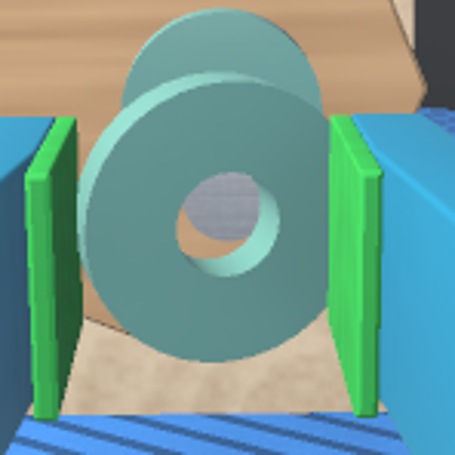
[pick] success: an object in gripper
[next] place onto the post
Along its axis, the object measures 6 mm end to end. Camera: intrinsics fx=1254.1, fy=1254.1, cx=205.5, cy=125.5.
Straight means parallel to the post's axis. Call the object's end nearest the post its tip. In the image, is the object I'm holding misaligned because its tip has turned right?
No
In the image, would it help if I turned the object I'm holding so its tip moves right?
Yes
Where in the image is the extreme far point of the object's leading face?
(218, 340)
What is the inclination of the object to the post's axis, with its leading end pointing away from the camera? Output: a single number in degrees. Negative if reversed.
-1
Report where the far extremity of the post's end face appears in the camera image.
(231, 241)
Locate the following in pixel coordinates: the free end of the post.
(228, 196)
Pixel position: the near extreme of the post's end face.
(226, 151)
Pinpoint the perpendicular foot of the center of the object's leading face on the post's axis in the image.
(229, 210)
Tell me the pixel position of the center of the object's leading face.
(211, 209)
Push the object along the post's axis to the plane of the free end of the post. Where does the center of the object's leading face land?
(211, 196)
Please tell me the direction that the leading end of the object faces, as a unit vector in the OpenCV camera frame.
[-0.29, -0.20, 0.94]
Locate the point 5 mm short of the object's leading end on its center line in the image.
(225, 221)
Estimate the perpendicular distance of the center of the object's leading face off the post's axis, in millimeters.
2
